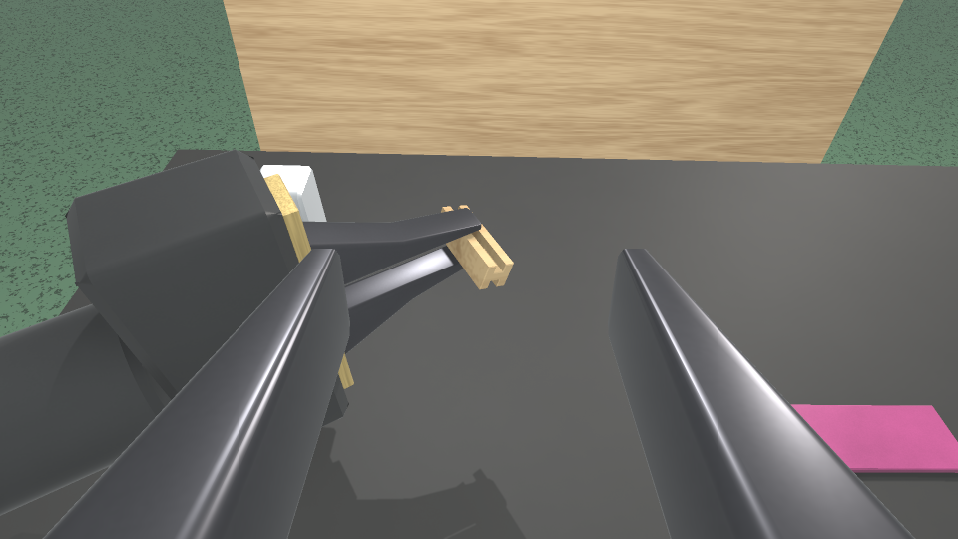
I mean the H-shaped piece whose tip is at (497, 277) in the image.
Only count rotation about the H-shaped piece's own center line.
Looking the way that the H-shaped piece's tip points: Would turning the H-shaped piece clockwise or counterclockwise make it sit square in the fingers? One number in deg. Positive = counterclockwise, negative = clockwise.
-20
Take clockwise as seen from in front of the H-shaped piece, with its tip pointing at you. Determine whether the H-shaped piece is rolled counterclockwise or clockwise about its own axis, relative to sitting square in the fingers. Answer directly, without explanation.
Clockwise
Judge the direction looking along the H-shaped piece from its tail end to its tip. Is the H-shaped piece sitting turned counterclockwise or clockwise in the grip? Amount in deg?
20° counterclockwise
